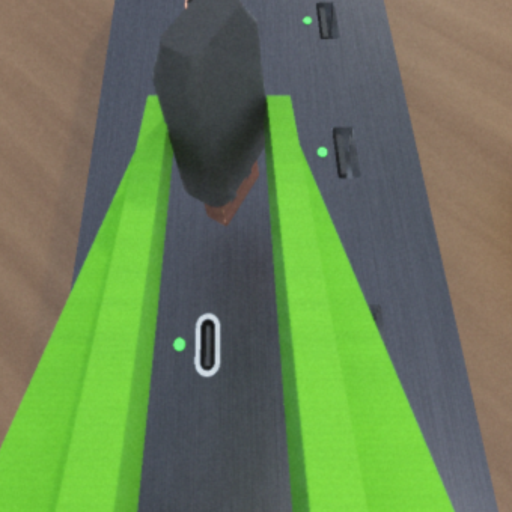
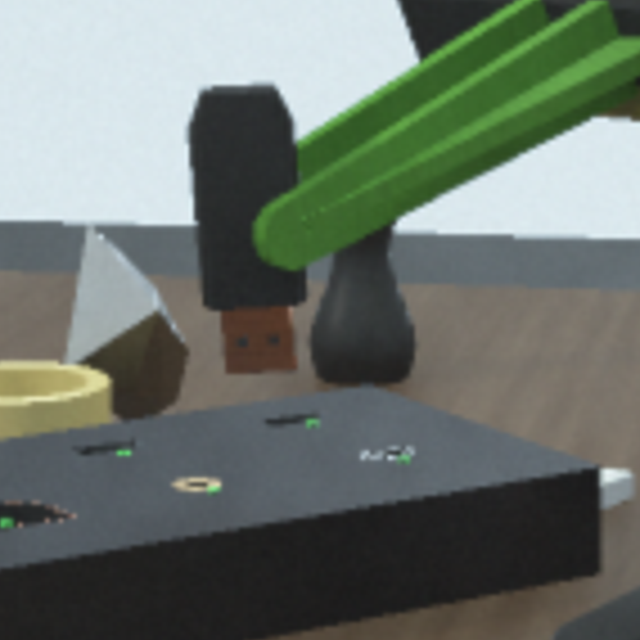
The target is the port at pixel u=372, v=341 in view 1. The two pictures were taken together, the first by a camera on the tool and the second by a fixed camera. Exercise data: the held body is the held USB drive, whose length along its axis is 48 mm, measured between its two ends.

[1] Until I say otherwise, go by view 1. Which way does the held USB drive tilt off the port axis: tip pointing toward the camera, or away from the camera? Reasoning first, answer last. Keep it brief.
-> If it were straight, the held USB drive would be seen about 24° from end-on
It's seen about 29° from end-on
Its upper end leans 29 - 24 = 5° away from the camera, so its tip points toward the camera
Answer: Toward

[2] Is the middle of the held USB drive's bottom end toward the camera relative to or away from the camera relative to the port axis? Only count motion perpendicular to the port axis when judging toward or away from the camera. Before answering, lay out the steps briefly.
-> View 1: tip at (233, 195), port at (372, 341)
View 2: tip at (261, 369), port at (296, 419)
Let g be the gap along the axis, d the offset away from view 1's camera, and s the offset to the right in view 1
s ≈ -27.5 mm
In view 1 it looks 8.5 mm out along the axis: 0.25 g + 0.88 d + 0.4 s = 8.5
In view 2 it looks 8.5 mm out along the axis: 0.97 g - 0.09 d + 0.22 s = 8.5
Solving: g = 16.6 mm, d = 17.4 mm
Answer: Away

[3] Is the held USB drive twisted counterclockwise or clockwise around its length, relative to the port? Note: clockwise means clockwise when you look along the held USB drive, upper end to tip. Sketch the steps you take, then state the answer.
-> Across its tip, its midline runs from (223, 190) to (243, 200)
Matched to the port, that would run from (221, 195) to (245, 194)
So it's rolled about 32° clockwise
Answer: Clockwise

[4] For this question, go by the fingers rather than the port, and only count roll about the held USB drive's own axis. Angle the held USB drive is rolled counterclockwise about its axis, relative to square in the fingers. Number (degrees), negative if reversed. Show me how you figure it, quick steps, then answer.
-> Across its tip, its midline runs from (223, 190) to (243, 200)
Square in the fingers, that would run from (221, 196) to (245, 194)
So it's rolled about 32° clockwise
Answer: -32
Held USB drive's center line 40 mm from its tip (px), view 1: (208, 58)
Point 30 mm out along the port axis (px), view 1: (394, 291)
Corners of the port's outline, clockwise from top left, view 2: (259, 421), (318, 412), (332, 417), (273, 426)
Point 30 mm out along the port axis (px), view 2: (293, 254)
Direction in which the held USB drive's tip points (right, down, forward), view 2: [0.04, 0.92, 0.38]
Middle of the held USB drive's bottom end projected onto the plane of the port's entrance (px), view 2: (263, 463)
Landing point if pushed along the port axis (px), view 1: (238, 228)
